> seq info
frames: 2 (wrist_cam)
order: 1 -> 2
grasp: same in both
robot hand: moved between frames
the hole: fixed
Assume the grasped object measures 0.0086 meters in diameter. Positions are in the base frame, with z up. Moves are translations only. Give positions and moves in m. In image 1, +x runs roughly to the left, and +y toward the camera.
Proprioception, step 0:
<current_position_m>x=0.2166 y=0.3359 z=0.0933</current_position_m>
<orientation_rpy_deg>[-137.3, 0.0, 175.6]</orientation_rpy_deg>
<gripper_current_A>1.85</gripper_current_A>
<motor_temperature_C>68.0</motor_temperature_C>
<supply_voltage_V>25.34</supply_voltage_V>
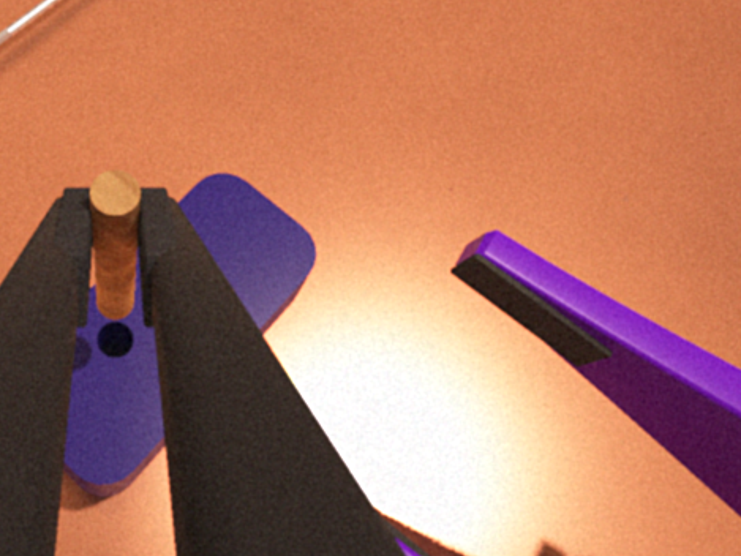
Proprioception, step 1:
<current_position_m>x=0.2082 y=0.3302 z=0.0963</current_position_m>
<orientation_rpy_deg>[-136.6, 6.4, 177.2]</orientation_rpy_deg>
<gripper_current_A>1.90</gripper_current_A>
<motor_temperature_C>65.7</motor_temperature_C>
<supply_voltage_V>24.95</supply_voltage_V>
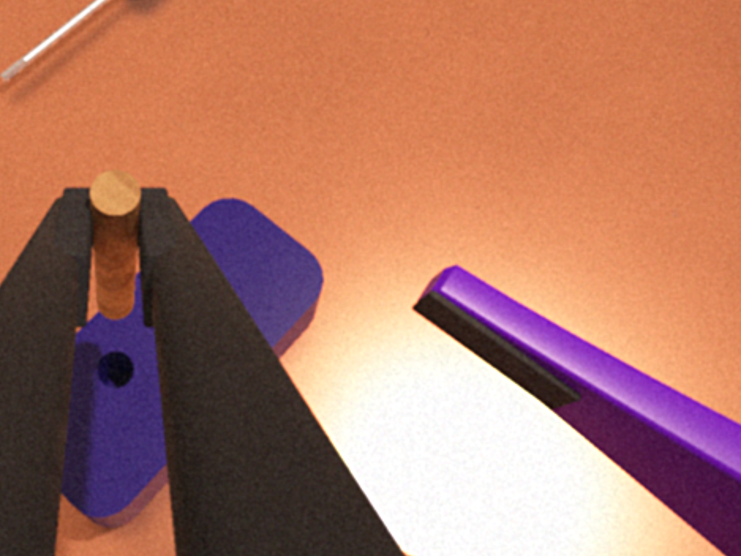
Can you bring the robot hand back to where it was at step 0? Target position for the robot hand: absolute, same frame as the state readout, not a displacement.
x=0.2166 y=0.3359 z=0.0933
